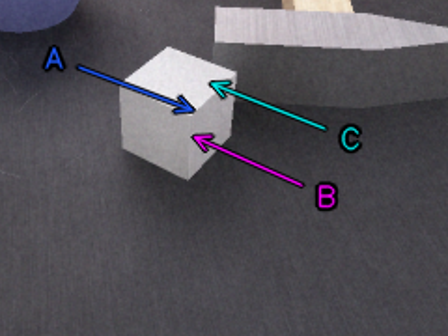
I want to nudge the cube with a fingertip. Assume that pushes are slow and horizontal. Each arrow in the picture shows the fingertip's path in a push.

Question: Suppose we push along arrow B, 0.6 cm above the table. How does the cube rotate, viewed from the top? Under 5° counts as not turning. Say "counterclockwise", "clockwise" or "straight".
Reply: straight
